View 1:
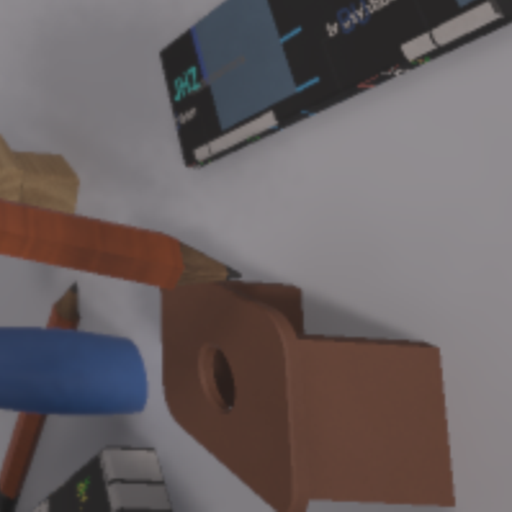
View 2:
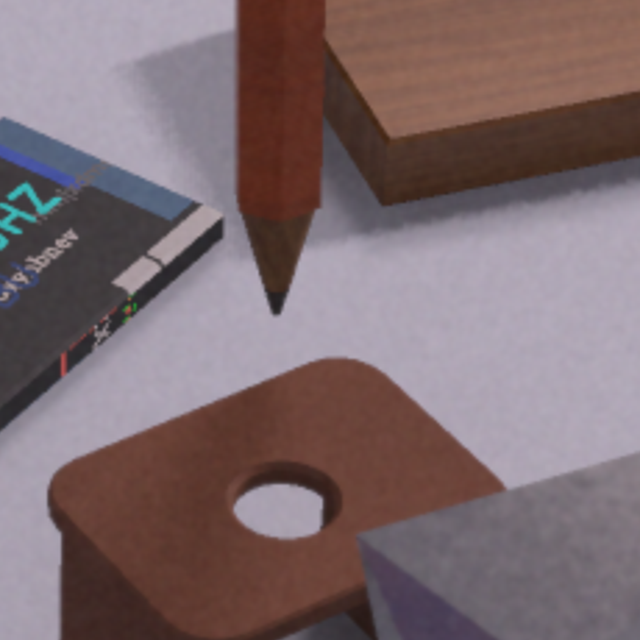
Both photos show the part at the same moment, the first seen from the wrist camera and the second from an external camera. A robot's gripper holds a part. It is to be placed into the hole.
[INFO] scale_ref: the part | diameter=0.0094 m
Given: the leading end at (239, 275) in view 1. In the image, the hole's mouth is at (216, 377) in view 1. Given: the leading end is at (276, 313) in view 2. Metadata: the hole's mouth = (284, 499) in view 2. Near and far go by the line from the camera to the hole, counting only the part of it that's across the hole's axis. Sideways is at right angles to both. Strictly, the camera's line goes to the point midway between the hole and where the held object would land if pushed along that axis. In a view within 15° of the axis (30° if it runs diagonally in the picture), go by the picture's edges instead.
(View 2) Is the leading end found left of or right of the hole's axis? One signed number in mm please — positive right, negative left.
-2.1
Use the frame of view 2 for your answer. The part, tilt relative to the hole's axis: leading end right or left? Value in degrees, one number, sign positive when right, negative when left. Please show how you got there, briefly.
Leading end at (276, 313)
30 mm back along its center line: (279, 45)
If it were straight, that would be at (293, 67)
The difference has a component of 15.8 px left
At about 10.45 px/mm, that's 15.8 / 10.45 = 1.5 mm
Its rear end leans asin(1.5 / 30) = 3° that way, so its leading end points right
Answer: 3
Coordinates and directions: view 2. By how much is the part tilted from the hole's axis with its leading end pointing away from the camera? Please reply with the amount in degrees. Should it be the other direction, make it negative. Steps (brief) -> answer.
Leading end at (276, 313)
30 mm back along its center line: (279, 45)
If it were straight, that would be at (293, 67)
The difference has a component of 23.0 px away from the camera
At about 6.03 px/mm, that's 23.0 / 6.03 = 3.8 mm
Its rear end leans asin(3.8 / 30) = 7° that way, so its leading end points towards the camera
Answer: -7
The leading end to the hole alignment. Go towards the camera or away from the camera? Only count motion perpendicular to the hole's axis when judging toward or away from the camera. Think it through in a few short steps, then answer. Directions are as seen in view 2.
View 2: leading end at (276, 313), hole at (284, 499)
View 1: leading end at (239, 275), hole at (216, 377)
Let g be the gap along the axis, d the offset away from view 2's camera, and s the offset to the right in view 2
s ≈ -2.1 mm
In view 2 it looks 18.7 mm out along the axis: 0.75 g + 0.66 d = 18.7
In view 1 it looks -7.0 mm out along the axis: 0.87 g - 0.42 d - 0.27 s = -7.0
Solving: g = 3.2 mm, d = 24.7 mm
Answer: towards
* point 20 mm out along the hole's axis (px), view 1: (111, 371)
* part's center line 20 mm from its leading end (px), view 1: (131, 252)
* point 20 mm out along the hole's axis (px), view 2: (296, 338)
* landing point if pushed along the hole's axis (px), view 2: (274, 337)
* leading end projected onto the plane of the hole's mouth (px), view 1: (257, 276)
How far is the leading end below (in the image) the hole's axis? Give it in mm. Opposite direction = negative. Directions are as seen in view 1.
-16.3
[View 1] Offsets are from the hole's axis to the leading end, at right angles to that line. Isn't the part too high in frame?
Yes
